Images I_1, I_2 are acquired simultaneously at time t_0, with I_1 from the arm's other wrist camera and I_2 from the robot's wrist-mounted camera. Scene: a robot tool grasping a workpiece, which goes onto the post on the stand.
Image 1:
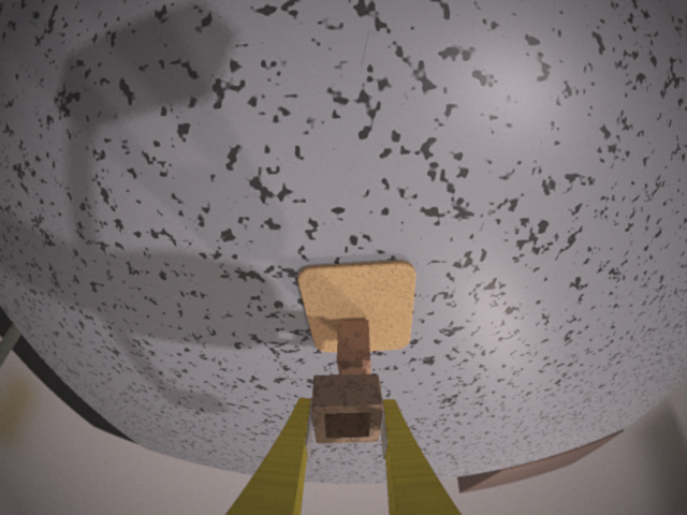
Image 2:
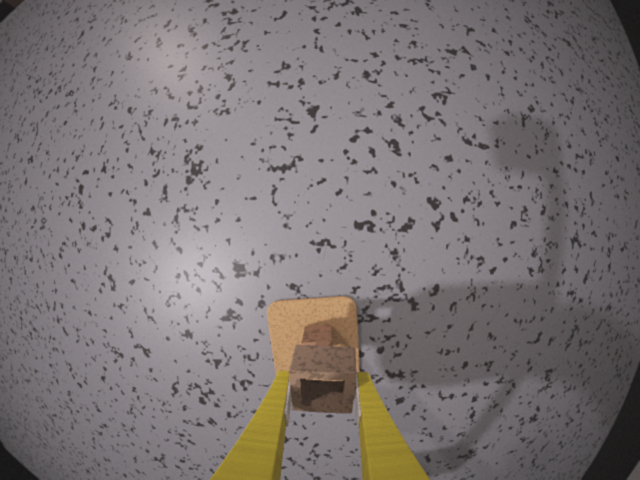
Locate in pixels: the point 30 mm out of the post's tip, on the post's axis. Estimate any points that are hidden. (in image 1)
(354, 431)
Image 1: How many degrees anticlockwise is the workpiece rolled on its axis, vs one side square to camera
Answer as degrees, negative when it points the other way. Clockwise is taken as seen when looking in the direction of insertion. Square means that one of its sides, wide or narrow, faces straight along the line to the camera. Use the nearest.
-2
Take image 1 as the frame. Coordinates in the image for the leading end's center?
(346, 394)
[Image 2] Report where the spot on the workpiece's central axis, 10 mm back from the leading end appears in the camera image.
(323, 381)
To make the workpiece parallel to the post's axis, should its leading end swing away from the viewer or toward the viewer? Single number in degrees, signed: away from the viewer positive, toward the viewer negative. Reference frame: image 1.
-14
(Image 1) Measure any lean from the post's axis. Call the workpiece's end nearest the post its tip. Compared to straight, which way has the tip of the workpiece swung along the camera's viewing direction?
Away from the camera
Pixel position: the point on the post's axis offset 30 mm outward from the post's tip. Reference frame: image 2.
(315, 387)
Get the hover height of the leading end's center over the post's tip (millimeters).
11.7 mm
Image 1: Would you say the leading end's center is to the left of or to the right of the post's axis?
left
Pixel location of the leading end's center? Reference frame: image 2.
(324, 367)
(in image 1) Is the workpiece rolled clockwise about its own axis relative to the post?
yes
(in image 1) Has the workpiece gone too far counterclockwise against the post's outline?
No
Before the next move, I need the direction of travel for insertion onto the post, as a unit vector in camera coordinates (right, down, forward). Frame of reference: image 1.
[0.01, -0.61, 0.79]
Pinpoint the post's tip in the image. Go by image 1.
(354, 373)
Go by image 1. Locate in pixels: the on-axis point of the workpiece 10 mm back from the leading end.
(346, 411)
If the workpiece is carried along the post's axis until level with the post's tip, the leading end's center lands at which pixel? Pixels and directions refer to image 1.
(346, 373)
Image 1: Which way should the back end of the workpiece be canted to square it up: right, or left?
It should be canted left.
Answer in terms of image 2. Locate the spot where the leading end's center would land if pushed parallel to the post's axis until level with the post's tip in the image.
(324, 356)
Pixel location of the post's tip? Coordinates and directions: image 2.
(317, 356)
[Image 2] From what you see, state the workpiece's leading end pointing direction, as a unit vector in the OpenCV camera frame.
[0.06, -0.31, 0.95]
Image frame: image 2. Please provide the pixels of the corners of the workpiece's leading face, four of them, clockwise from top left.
(294, 343), (355, 346), (351, 387), (297, 384)
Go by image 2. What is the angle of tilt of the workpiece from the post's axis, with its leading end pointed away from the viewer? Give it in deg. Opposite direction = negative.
-14
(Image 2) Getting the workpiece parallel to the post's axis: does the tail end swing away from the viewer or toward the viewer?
toward
